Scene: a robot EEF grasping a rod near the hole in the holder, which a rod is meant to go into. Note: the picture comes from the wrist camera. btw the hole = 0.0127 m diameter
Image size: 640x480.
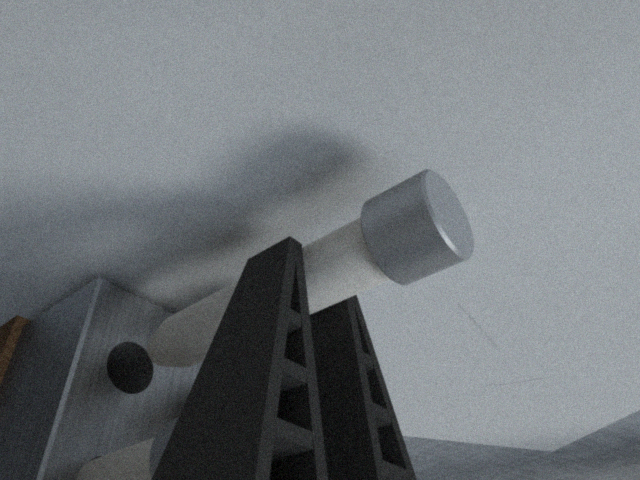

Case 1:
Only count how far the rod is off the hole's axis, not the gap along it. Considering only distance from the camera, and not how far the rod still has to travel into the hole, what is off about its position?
It is too far from the camera
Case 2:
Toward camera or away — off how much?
2 mm away from the camera.
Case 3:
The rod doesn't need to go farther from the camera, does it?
No, it doesn't.
